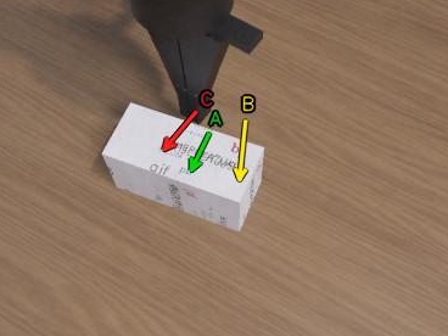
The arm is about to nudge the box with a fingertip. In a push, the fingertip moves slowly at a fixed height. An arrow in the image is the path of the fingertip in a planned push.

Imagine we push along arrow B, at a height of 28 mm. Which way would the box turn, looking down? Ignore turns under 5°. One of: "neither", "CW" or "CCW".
CW
